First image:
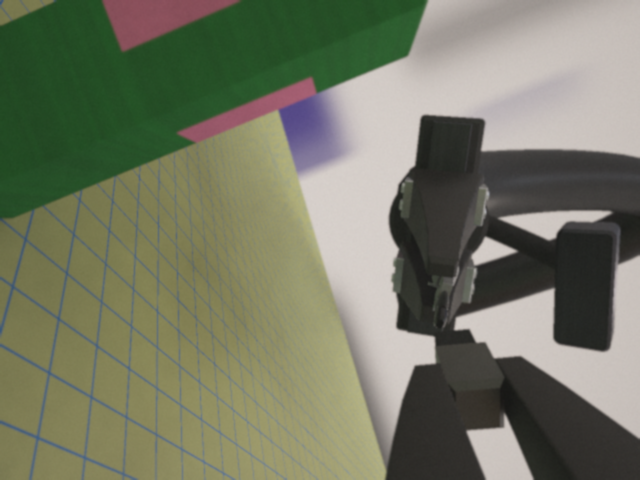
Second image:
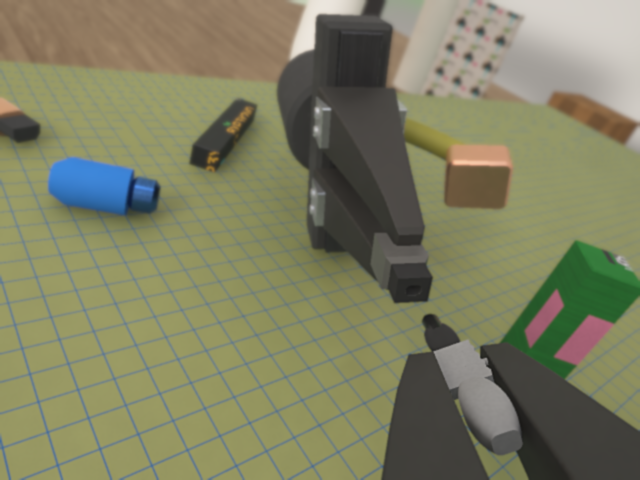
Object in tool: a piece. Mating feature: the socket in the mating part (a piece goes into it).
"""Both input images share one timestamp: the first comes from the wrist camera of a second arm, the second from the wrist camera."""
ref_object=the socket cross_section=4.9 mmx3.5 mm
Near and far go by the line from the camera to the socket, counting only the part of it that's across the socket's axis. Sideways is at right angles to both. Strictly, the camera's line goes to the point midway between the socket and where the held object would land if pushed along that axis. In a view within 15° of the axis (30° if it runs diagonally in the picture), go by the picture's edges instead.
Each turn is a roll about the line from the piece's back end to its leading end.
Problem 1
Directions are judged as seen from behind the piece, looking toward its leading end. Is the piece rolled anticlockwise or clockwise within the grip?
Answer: Anticlockwise
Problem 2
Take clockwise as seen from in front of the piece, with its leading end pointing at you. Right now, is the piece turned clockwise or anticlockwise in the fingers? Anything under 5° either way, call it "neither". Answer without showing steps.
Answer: Clockwise
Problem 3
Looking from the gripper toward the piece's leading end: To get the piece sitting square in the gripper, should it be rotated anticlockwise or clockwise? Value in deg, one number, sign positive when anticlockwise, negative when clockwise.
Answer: -11
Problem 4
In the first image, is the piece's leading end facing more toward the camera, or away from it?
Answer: Toward
